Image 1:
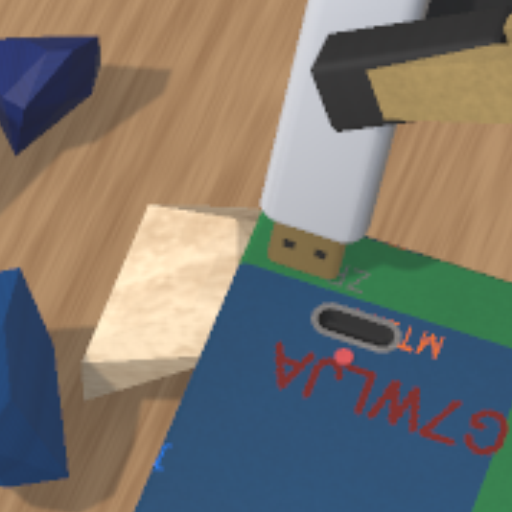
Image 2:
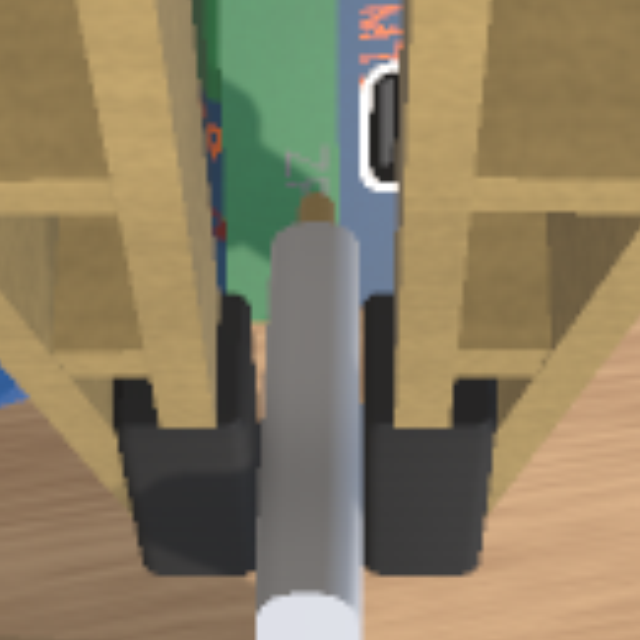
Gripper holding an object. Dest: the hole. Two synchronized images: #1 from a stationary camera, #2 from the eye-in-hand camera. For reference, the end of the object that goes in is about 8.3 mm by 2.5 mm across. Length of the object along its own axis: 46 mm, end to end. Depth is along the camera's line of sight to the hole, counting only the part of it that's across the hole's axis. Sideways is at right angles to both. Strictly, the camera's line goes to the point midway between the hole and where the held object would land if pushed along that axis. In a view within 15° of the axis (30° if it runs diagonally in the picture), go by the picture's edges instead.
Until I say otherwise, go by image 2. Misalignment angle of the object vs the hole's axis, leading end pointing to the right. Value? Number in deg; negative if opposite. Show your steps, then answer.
Leading end at [317, 242]
30 mm back along its center line: [311, 500]
If it were straight, that would be at [445, 494]
The difference has a component of 119.2 px to the left
At about 16.63 px/mm, that's 119.2 / 16.63 = 7.2 mm
Its back end leans asin(7.2 / 30) = 14° that way, so its leading end points to the right
Answer: +14
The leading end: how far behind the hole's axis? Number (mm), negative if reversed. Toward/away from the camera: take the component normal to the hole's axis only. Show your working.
Image 2: leading end at [317, 242], hole at [390, 127]
Image 1: leading end at [302, 265], hole at [356, 327]
Let g be the gap along the axis, d the offset away from image 2's camera, and s the offset to the right in image 2
s ≈ -8.3 mm
In image 2 it looks 4.2 mm out along the axis: 0.55 g + 0.84 d + 0.04 s = 4.2
In image 1 it looks 5.7 mm out along the axis: 0.56 g - 0.22 d - 0.8 s = 5.7
Solving: g = 0.4 mm, d = 5.2 mm
Answer: +5.2
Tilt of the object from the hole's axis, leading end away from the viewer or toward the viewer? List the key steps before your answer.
Leading end at [317, 242]
30 mm back along its center line: [311, 500]
If it were straight, that would be at [445, 494]
The difference has a component of 47.1 px toward the viewer
At about 12.69 px/mm, that's 47.1 / 12.69 = 3.7 mm
Its back end leans asin(3.7 / 30) = 7° that way, so its leading end points away from the viewer
Answer: away
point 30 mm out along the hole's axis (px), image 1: [386, 166]
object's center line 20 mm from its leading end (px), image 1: [337, 124]
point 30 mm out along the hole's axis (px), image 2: [533, 366]
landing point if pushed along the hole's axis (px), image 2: [315, 239]
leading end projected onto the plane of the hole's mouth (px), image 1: [301, 267]
